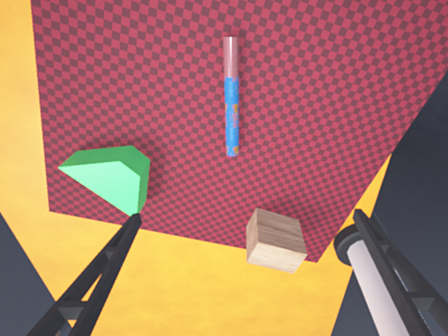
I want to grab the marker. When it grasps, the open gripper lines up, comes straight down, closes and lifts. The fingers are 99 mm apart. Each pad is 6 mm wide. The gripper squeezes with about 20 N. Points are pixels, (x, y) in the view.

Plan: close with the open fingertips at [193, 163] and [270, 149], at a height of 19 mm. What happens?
The fingers miss it, and close on air.
